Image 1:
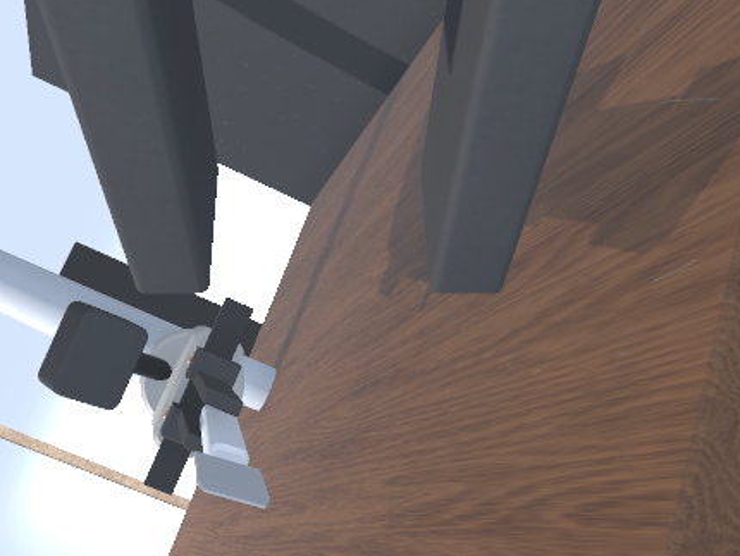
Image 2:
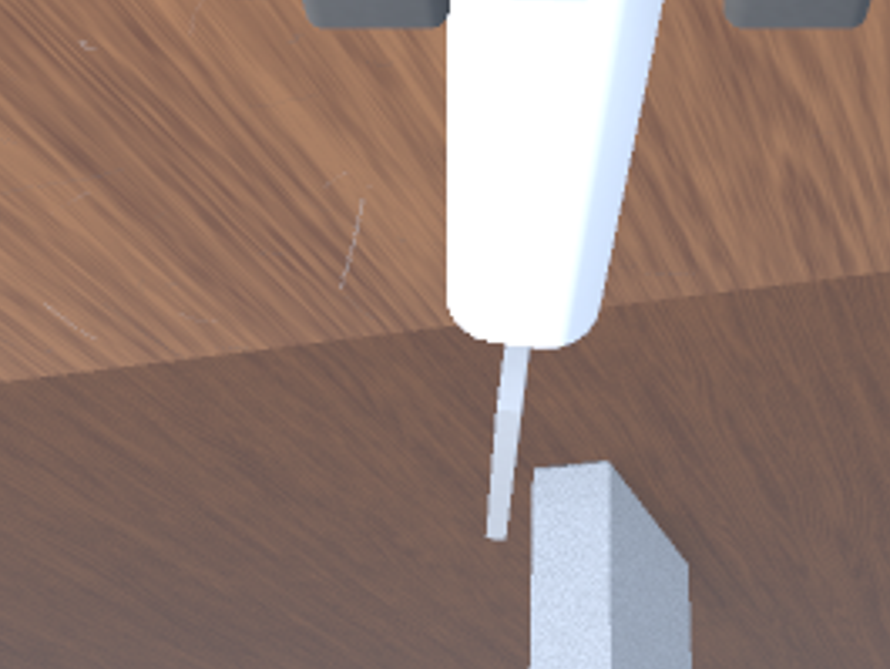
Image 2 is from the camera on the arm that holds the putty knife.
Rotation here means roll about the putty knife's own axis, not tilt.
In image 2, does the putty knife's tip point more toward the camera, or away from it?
away

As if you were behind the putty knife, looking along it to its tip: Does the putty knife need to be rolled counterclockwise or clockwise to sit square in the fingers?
counterclockwise

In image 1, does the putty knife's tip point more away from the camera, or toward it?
toward
